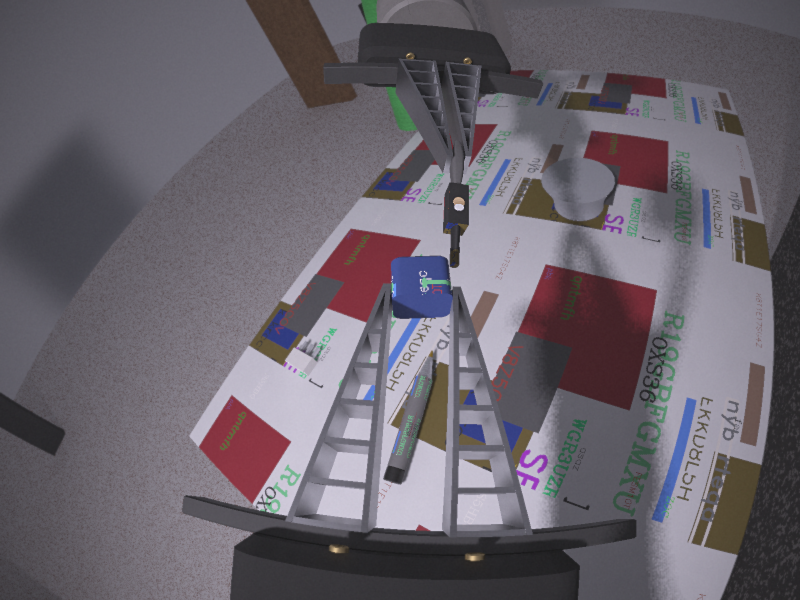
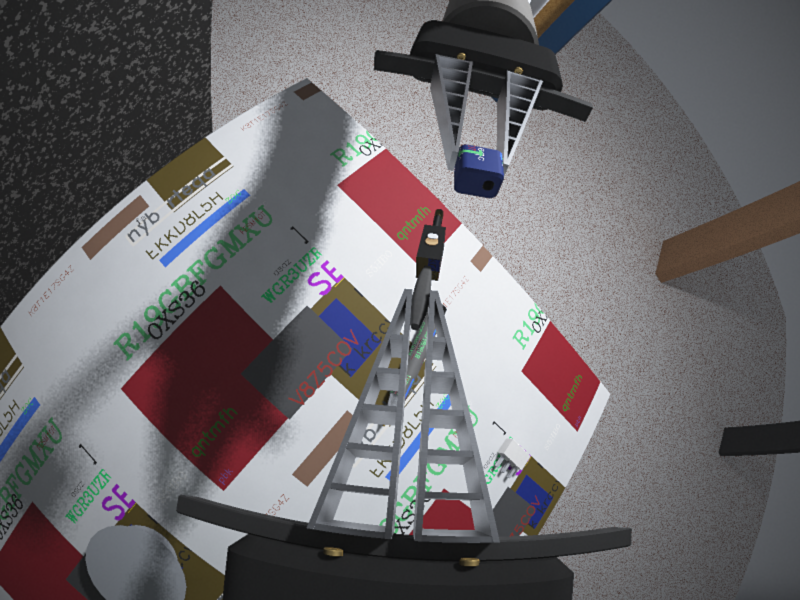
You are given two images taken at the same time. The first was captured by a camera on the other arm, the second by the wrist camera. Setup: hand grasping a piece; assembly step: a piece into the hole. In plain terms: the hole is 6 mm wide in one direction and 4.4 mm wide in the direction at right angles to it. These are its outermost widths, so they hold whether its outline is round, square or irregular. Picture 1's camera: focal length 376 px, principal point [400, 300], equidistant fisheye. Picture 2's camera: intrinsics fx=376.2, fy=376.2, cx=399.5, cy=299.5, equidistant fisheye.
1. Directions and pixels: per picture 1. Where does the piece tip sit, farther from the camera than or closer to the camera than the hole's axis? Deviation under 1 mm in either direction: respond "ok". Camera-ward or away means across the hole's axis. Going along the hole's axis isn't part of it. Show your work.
Picture 1: tip at [454, 265], hole at [408, 266]
Picture 2: tip at [439, 213], hole at [488, 185]
Let g be the gap along the axis, d the offset away from picture 1's camera, and s the offset to the right in picture 1
s ≈ 17.4 mm
In picture 1 it looks -0.5 mm out along the axis: 0.82 g - 0.57 d + 0.05 s = -0.5
In picture 2 it looks 11.5 mm out along the axis: 0.73 g + 0.64 d - 0.26 s = 11.5
Solving: g = 8.8 mm, d = 15.0 mm
So: Farther
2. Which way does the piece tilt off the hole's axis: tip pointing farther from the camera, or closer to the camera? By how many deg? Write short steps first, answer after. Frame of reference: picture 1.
Tip at [454, 265]
50 mm back along its center line: [456, 164]
If it were straight, that would be at [442, 181]
The difference has a component of 19.2 px closer to the camera
At about 1.58 px/mm, that's 19.2 / 1.58 = 12.2 mm
Its rear end leans asin(12.2 / 50) = 14° that way, so its tip points farther from the camera
So: Farther, 14°
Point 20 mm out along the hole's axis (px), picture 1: [406, 224]
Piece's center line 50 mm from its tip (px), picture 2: [421, 297]
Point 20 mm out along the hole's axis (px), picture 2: [489, 221]
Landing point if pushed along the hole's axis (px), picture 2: [440, 198]
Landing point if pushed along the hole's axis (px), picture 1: [456, 284]
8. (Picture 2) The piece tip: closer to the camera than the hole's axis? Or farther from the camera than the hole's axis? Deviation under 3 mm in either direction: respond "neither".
Farther
